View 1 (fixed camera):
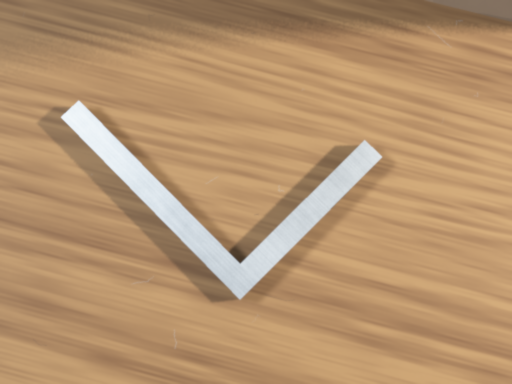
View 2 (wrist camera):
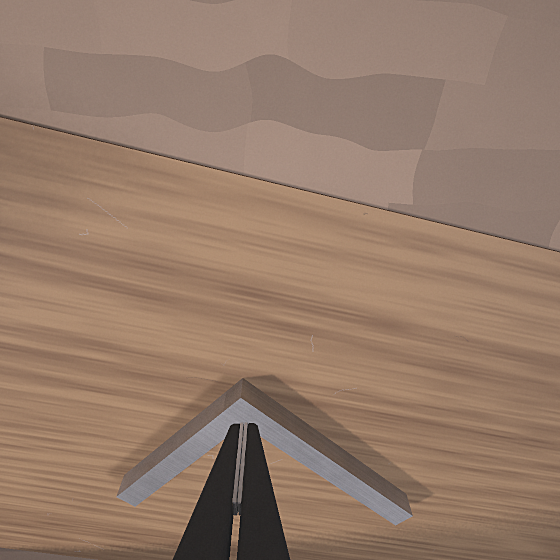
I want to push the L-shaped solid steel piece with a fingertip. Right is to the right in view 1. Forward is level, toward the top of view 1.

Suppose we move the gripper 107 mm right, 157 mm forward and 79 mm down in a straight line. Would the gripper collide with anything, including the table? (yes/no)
no
